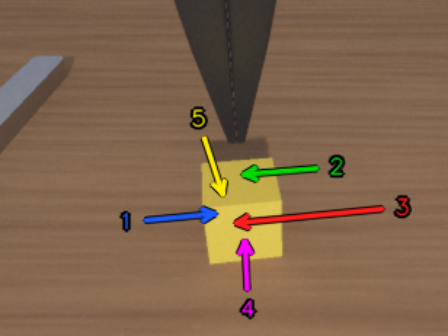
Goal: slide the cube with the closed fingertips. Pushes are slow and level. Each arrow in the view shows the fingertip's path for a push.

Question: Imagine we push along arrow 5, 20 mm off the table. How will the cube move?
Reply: It slides, and turns counterclockwise by about 30° (seen from above).
